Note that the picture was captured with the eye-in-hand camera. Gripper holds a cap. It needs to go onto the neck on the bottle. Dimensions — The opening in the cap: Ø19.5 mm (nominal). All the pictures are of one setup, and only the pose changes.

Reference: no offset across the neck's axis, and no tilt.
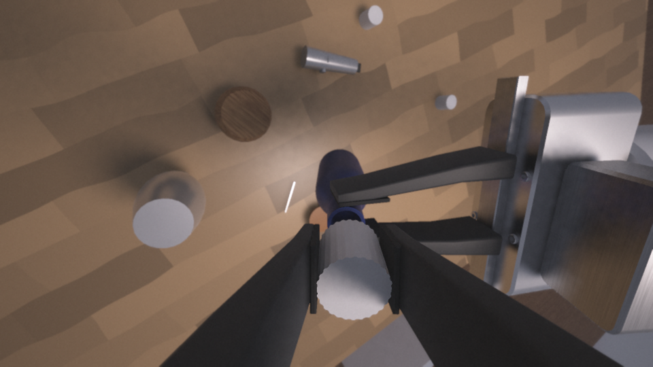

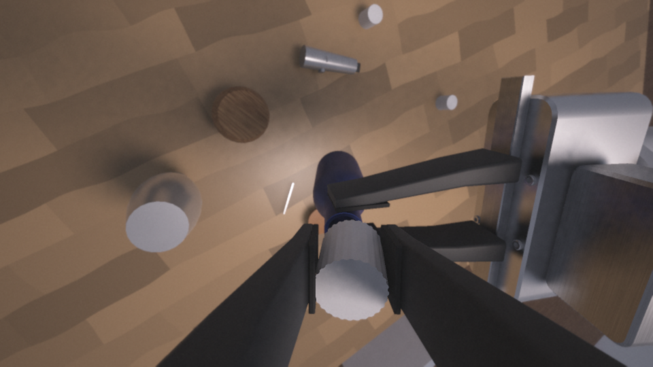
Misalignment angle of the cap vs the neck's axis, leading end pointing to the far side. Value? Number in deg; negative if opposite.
-1
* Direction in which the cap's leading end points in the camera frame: [0.10, -0.32, 0.94]

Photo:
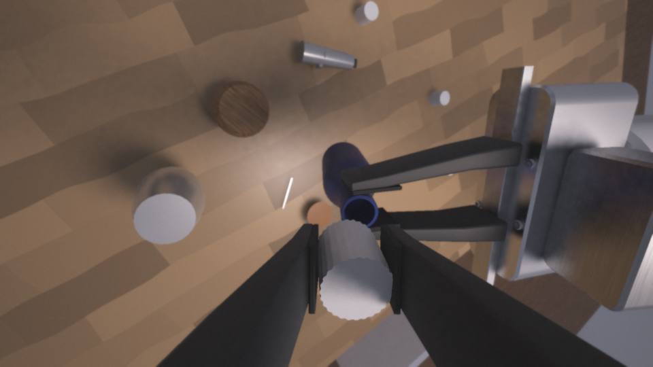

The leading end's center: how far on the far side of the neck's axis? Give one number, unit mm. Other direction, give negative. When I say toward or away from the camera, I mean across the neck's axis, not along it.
+2.4

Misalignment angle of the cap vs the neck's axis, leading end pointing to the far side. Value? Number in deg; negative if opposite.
-1
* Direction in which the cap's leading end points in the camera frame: [-0.08, -0.30, 0.95]

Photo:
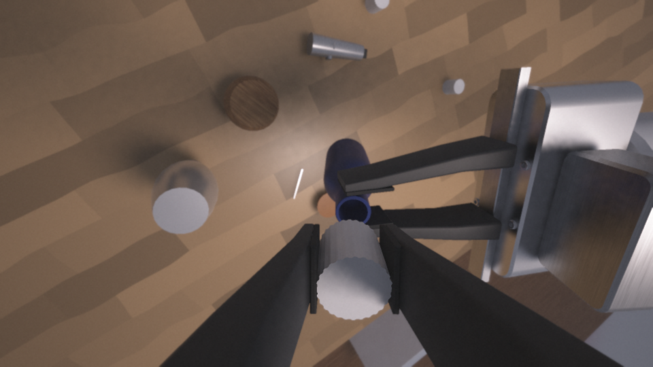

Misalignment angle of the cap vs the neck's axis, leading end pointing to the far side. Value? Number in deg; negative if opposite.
+3
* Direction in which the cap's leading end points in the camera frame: [0.01, -0.30, 0.96]

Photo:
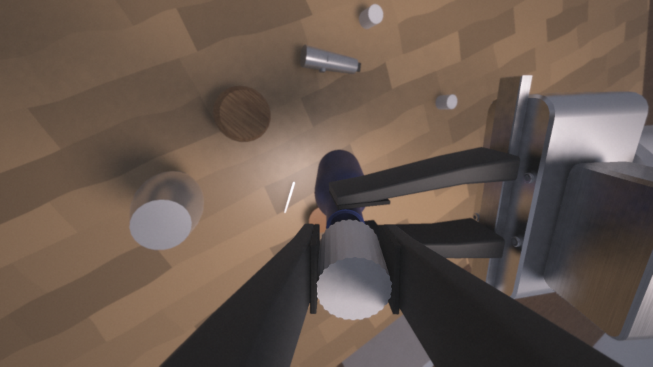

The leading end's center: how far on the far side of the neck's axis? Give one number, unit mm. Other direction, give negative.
+0.1

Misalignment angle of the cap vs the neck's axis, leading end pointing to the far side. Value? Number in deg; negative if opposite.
0
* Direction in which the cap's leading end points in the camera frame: [0.01, -0.30, 0.95]

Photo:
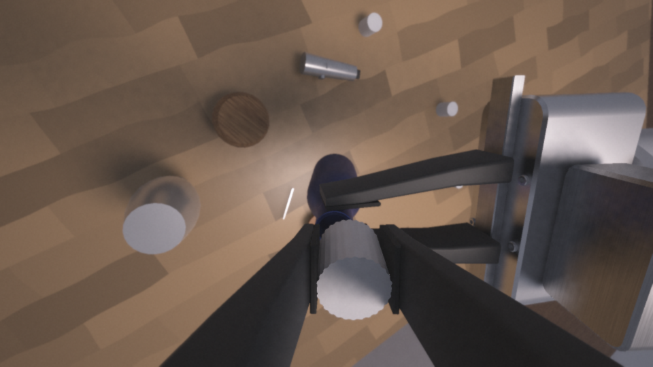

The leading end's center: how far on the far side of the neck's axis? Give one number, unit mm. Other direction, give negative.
+1.3

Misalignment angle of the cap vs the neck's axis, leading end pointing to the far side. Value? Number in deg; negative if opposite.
-2
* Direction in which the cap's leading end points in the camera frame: [0.01, -0.30, 0.96]
